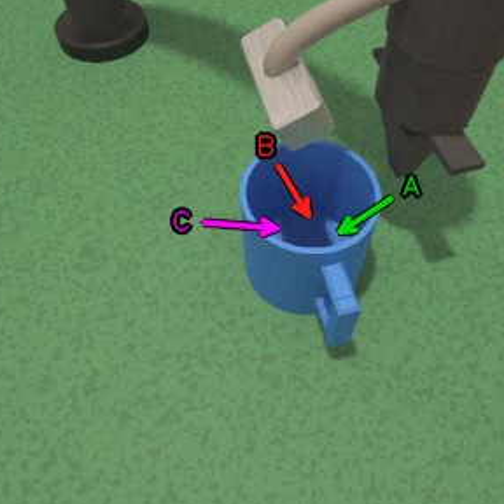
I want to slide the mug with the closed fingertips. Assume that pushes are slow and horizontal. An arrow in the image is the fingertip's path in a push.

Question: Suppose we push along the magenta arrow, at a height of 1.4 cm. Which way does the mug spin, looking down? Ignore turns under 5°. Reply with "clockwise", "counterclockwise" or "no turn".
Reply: clockwise
